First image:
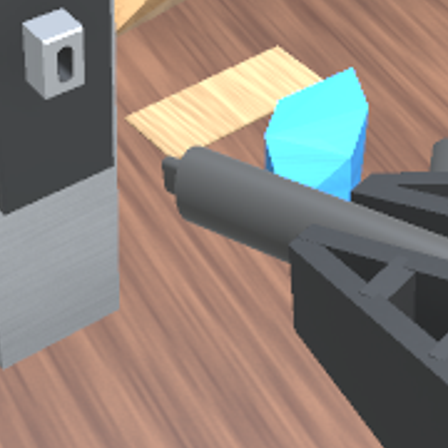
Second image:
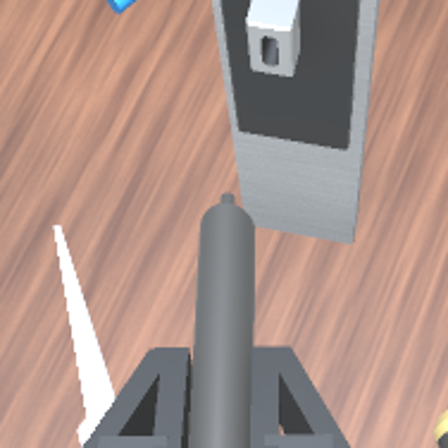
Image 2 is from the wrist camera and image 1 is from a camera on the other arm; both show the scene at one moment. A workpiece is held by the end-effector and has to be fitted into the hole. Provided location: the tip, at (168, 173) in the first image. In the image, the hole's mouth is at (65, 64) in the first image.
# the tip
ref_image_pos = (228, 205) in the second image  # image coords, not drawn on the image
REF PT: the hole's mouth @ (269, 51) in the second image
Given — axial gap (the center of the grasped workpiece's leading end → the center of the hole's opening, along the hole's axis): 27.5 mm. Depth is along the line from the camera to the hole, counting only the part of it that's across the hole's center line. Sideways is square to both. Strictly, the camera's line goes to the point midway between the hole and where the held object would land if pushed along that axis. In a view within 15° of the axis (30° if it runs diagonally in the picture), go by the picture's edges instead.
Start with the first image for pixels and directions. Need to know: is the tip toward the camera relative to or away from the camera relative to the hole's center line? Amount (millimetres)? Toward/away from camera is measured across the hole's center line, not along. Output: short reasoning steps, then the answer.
The first image: tip at (168, 173), hole at (65, 64)
The second image: tip at (228, 205), hole at (269, 51)
Let g be the gap along the axis, d the offset away from the first image's camera, and s the offset downward in the first image
s ≈ 1.4 mm
In the first image it looks 21.0 mm out along the axis: 0.73 g + 0.68 d = 21.0
In the second image it looks 0.1 mm across the axis (right is positive): 0.73 d - 0.68 s = 0.1
Solving: g = 27.4 mm, d = 1.4 mm
Answer: 1.4 mm away
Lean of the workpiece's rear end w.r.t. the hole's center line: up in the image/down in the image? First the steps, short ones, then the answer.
Tip at (168, 173)
20 mm back along its center line: (278, 217)
If it were straight, that would be at (254, 255)
The difference has a component of 43.6 px up in the image
At about 7.34 px/mm, that's 43.6 / 7.34 = 5.9 mm
Its rear end leans asin(5.9 / 20) = 17° that way, so its tip points down in the image
Answer: up
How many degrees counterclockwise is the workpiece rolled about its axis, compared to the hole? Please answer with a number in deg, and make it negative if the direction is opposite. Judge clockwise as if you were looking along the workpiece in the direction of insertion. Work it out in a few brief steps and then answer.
Across its tip, its midline runs from (165, 156) to (170, 190)
Matched to the hole, that would run from (165, 156) to (170, 190)
So it's rolled about 0°
Answer: 0
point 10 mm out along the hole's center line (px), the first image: (101, 98)
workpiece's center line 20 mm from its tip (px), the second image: (225, 312)
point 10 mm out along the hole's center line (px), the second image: (255, 103)
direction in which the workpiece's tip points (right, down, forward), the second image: [-0.01, -0.88, 0.47]
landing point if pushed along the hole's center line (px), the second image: (268, 60)
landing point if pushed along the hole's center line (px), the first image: (63, 75)
